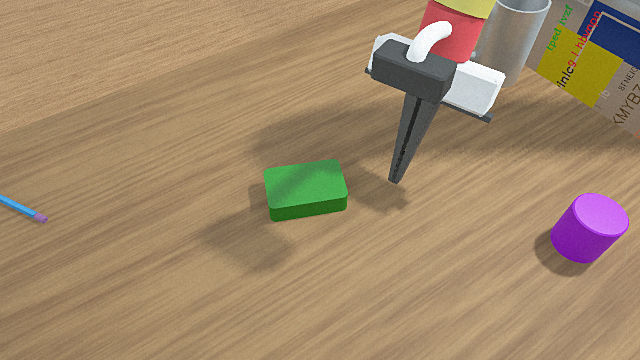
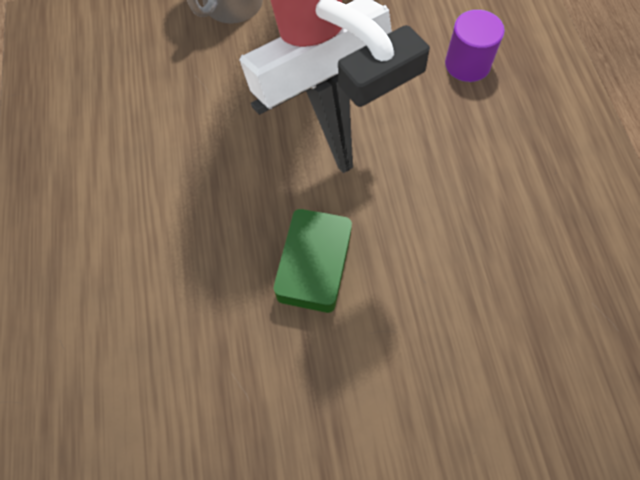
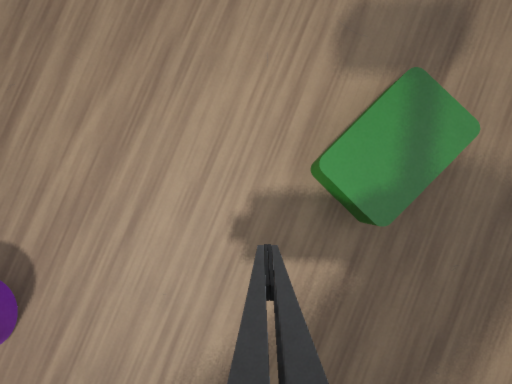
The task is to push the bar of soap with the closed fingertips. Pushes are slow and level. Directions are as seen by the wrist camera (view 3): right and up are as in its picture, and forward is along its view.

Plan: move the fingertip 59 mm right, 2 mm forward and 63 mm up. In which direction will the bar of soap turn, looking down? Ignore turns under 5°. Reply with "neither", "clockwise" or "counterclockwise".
clockwise
